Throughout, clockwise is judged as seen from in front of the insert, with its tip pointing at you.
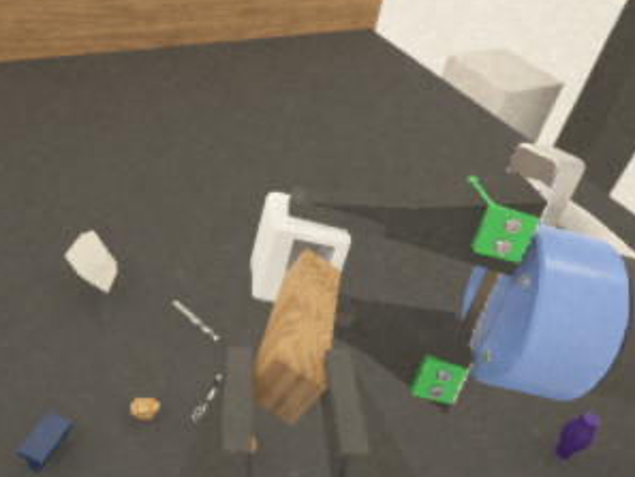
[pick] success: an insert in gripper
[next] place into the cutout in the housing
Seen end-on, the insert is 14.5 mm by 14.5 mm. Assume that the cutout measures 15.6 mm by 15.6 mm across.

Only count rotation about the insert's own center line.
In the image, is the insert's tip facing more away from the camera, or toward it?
away
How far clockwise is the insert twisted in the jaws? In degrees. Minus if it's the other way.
-30.2
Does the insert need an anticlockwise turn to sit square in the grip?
no
